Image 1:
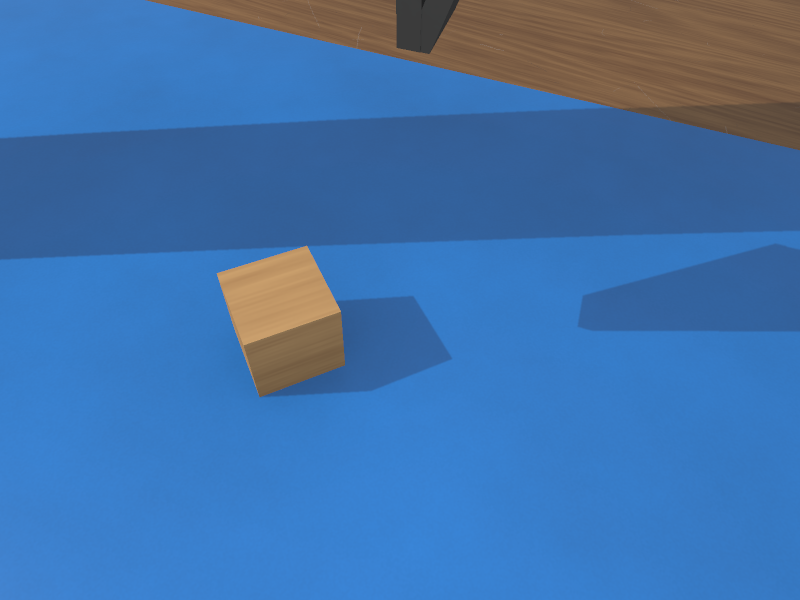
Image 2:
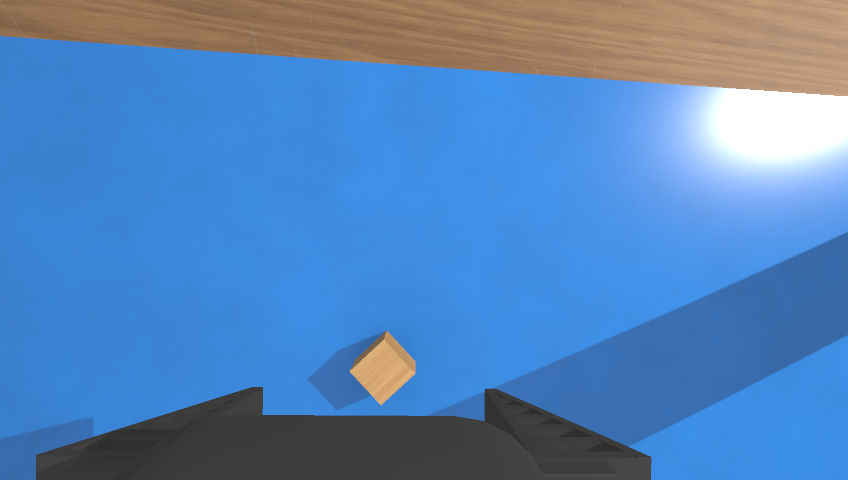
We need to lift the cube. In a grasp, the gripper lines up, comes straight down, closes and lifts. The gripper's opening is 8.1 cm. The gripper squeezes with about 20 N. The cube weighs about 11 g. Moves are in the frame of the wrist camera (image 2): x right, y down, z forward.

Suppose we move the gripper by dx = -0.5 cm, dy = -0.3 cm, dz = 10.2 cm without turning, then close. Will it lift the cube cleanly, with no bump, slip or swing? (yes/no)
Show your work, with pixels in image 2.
Open fingertips: [317, 336] and [453, 337]
Their height above the table: 0.9 cm
Way in: clear.
The fingers overlap it by 1.7 cm from their tips.
They meet a corner or a slope.
That's too steep for friction to hold.
Answer: no

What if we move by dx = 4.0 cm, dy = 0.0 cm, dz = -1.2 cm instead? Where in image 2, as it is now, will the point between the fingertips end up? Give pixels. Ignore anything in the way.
[488, 417]

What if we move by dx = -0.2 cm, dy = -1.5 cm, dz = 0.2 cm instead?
[369, 363]

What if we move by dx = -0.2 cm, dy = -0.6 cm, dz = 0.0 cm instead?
[368, 389]

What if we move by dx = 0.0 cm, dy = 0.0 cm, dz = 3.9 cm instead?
[383, 372]
